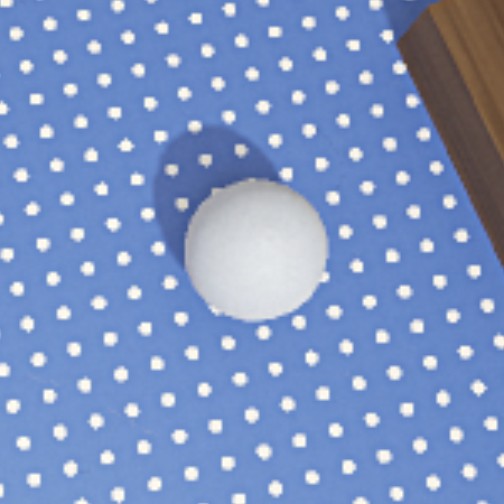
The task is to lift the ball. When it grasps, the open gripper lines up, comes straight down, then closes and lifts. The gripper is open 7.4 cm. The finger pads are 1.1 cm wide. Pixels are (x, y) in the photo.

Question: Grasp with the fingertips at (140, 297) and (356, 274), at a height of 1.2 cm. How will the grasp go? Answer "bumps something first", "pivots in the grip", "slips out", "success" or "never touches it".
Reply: success
